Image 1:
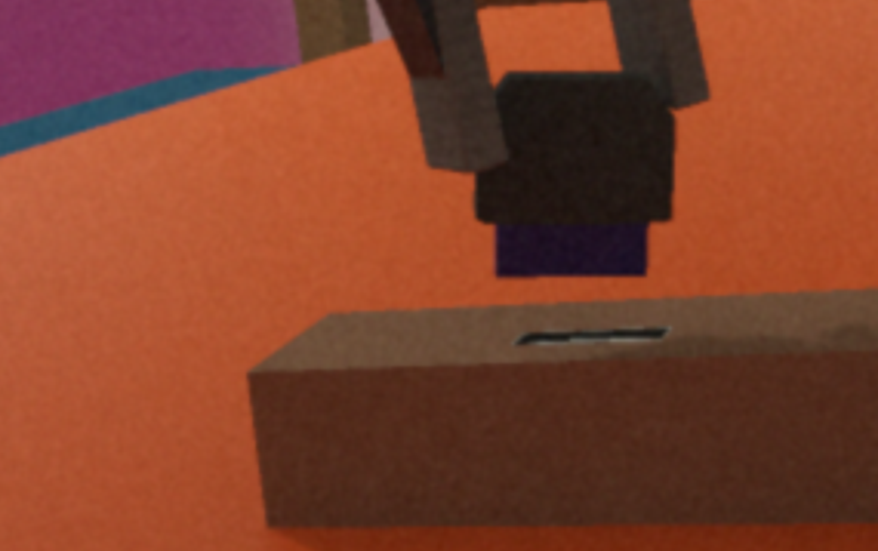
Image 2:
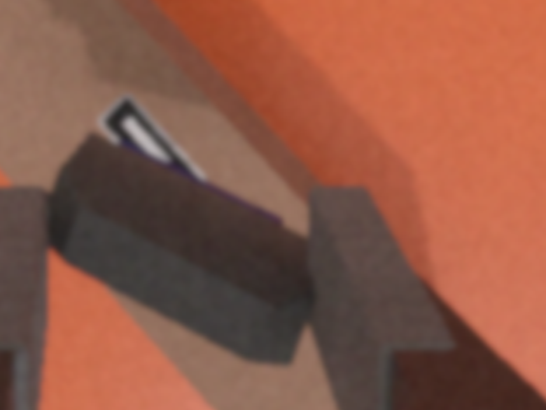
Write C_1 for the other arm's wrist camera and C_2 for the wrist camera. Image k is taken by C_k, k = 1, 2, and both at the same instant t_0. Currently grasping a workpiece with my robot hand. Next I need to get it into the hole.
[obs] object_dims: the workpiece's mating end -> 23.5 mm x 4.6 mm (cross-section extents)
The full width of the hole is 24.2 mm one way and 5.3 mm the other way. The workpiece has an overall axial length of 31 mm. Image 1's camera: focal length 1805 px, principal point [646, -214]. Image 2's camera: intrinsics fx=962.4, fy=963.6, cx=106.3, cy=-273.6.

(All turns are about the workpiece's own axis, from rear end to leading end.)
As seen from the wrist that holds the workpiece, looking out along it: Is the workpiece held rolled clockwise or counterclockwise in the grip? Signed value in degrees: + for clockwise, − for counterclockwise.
+23

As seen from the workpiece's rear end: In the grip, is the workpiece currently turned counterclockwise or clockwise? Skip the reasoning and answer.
Clockwise

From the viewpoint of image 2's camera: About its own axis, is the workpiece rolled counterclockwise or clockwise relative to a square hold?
Clockwise

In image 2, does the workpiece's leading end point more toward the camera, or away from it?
Away

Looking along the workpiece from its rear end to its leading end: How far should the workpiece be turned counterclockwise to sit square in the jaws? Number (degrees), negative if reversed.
+23
